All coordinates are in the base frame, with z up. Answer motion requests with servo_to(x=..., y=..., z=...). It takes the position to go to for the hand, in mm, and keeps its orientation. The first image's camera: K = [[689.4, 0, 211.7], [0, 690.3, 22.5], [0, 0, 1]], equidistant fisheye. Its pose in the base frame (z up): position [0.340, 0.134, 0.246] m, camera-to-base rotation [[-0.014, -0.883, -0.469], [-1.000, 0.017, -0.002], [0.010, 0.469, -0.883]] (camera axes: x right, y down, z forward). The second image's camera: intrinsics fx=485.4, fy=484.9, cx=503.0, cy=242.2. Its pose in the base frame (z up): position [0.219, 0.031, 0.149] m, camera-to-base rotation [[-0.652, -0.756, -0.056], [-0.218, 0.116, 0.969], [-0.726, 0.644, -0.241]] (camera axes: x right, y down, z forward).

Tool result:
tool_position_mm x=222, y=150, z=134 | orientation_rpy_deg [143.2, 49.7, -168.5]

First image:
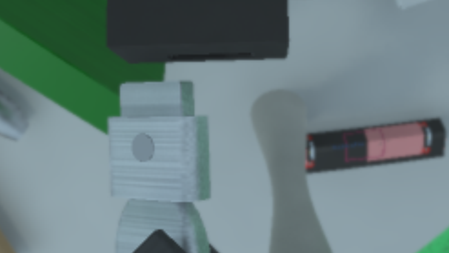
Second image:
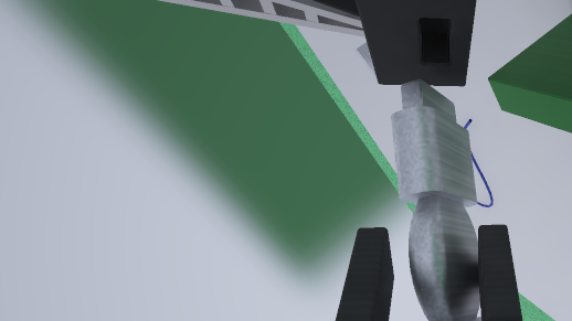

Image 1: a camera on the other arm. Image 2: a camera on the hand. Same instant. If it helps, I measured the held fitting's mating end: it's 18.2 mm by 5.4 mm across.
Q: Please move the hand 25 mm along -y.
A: servo_to(x=222, y=125, z=134)

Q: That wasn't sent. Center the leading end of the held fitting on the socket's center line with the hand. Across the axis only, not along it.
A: servo_to(x=222, y=137, z=133)
